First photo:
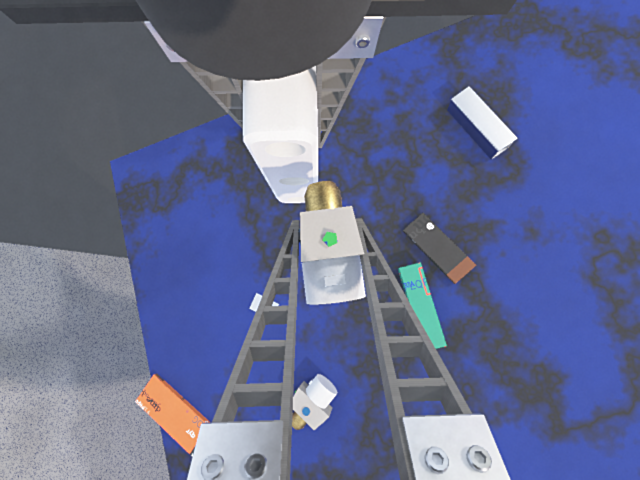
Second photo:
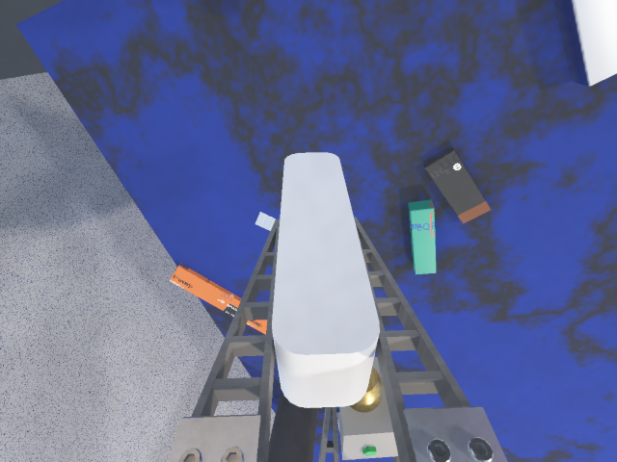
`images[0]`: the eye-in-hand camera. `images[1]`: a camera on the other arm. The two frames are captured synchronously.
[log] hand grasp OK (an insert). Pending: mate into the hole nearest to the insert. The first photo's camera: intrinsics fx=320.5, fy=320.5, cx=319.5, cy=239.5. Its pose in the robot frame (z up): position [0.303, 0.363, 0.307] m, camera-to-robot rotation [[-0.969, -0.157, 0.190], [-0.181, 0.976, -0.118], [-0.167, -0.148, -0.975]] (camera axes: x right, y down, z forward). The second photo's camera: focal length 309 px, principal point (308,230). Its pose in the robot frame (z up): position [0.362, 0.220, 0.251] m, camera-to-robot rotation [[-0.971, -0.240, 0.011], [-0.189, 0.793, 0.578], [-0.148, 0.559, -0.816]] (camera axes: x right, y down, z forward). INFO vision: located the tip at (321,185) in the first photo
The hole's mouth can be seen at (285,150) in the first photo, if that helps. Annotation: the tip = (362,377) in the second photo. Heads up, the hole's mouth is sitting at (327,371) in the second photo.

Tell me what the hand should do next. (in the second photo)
Swing the insert's tail end 6° left, pivoting on its tip. Move the insert 12.3 mm left and 7.3 mm closer to the camera. Then push it straight in.
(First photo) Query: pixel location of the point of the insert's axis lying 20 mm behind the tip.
(327,234)
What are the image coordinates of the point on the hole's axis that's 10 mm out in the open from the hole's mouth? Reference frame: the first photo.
(285,175)
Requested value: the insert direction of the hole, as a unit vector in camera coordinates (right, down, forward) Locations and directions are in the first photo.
[-0.03, -1.00, 0.09]
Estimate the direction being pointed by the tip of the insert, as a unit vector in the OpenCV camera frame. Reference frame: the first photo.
[-0.13, -0.99, 0.09]
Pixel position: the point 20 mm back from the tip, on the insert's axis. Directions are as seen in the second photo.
(362,400)
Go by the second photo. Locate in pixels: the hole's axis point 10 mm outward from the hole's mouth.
(326,385)
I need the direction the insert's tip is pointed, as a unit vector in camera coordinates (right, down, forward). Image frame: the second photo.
[-0.12, -0.78, -0.61]
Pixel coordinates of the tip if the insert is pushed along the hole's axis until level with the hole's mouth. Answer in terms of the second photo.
(365,358)
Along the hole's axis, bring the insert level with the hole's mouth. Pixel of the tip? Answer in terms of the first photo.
(320,153)
